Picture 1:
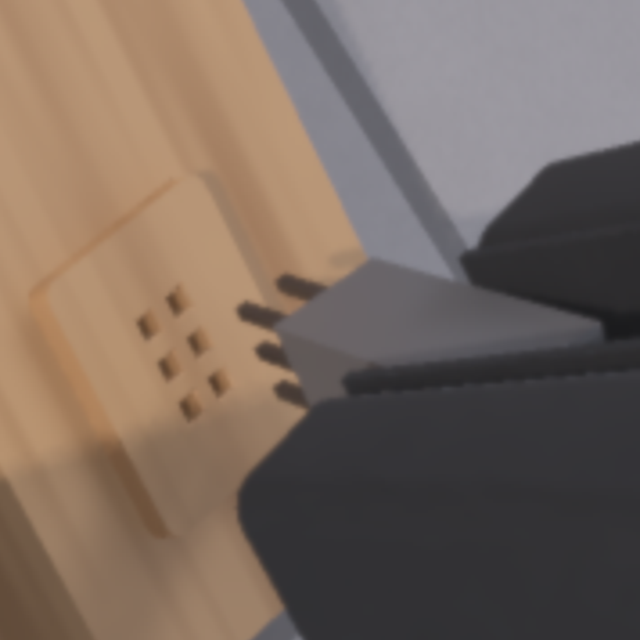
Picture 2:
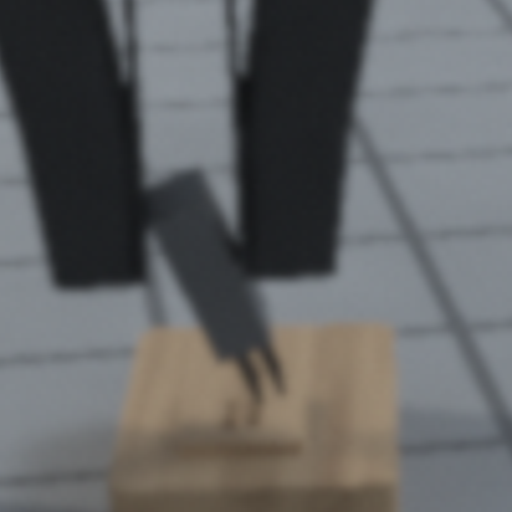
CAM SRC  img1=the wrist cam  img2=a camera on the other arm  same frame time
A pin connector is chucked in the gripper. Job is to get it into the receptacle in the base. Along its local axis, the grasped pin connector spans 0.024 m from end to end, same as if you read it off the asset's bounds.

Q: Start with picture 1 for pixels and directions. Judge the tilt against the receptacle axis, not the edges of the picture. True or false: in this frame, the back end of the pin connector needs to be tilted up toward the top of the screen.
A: True
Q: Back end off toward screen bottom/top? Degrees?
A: Toward screen bottom, 17°
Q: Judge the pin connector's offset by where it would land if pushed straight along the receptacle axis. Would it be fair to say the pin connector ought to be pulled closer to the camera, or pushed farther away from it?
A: pulled
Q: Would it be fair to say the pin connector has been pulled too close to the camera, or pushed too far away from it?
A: pushed
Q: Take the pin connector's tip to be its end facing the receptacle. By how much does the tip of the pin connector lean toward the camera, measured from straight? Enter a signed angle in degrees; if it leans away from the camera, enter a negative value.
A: -16°
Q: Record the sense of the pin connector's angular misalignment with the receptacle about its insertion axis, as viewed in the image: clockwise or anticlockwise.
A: anticlockwise
